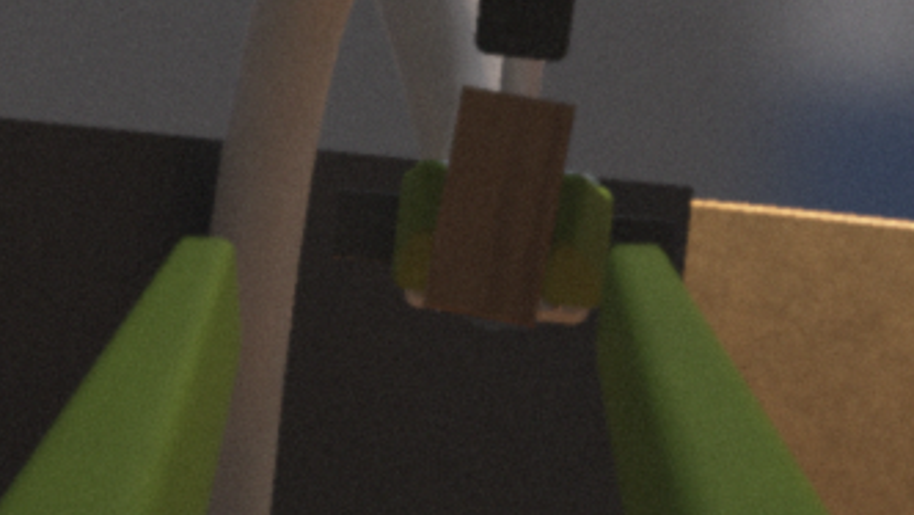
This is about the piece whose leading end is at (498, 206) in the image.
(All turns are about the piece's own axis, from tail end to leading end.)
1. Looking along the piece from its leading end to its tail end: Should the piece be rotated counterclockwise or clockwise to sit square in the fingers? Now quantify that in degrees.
counterclockwise, 5 deg
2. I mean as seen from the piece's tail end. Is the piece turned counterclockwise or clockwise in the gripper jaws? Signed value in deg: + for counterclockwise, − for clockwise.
5
